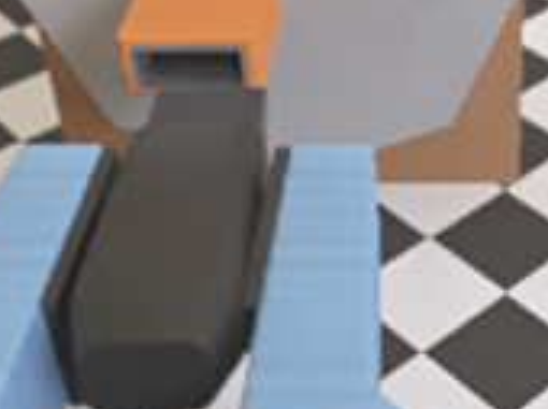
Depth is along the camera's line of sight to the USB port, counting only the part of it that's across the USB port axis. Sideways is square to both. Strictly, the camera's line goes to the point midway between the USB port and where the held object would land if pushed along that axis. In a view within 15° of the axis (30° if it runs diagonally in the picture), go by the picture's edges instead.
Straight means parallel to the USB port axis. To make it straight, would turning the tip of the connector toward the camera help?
Yes

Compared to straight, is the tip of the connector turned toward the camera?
No

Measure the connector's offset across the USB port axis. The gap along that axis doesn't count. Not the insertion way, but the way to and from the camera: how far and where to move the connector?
1.8 mm farther from the camera

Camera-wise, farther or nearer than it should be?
Nearer

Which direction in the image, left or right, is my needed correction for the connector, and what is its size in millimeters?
Left, 3.8 mm

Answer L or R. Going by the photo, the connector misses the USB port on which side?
R
